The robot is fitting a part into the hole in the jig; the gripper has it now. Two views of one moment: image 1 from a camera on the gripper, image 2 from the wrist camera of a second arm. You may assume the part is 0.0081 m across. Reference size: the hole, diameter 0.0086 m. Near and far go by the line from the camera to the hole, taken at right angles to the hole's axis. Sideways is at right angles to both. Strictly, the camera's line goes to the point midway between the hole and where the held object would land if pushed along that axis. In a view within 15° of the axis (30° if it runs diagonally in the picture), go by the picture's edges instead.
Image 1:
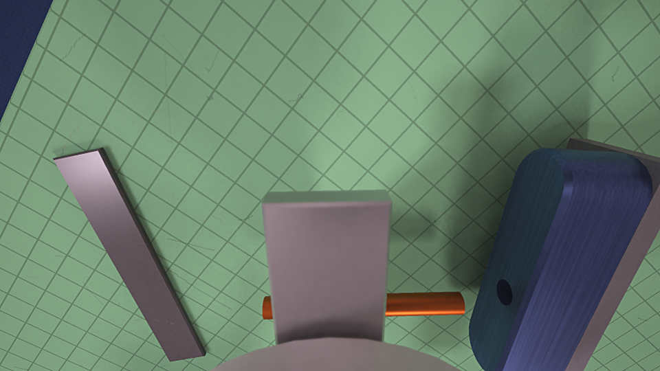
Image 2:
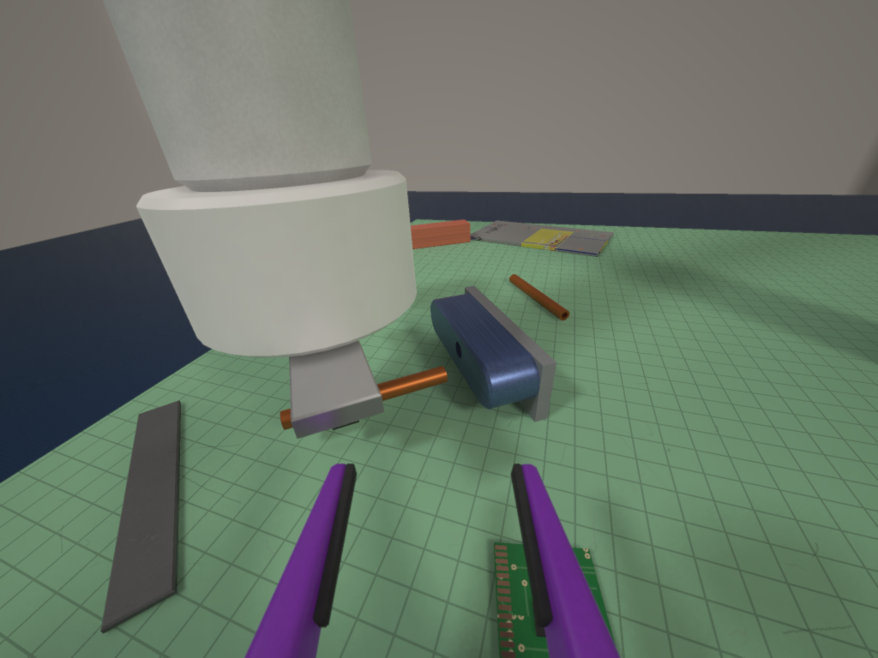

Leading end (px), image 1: (460, 302)
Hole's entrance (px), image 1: (504, 292)
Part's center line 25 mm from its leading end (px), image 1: (393, 304)
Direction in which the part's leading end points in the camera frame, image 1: [1.00, -0.02, 0.01]
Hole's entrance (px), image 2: (458, 349)
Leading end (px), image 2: (444, 374)
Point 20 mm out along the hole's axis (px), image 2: (420, 358)
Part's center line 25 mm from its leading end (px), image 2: (393, 388)
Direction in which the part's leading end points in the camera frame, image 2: [0.93, -0.23, 0.30]
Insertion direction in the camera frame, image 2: [0.95, -0.19, 0.24]
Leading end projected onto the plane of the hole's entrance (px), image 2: (465, 368)
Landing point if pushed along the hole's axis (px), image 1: (489, 303)

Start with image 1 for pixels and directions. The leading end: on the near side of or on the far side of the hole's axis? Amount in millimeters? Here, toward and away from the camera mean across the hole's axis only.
10.2 mm to the far side

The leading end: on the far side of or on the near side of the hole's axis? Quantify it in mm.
10.2 mm to the far side

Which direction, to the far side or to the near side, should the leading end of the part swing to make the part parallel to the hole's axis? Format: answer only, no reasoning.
Far side

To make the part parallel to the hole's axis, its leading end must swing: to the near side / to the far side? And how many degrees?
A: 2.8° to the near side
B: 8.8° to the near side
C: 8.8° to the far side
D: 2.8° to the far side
D

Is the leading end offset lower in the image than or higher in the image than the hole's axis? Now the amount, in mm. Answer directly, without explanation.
4.2 mm lower

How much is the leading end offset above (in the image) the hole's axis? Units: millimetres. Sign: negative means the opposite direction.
-4.2

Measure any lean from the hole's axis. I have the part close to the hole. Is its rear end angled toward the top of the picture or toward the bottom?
Bottom

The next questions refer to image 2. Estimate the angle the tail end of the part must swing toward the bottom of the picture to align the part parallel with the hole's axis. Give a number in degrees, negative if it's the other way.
-2.6
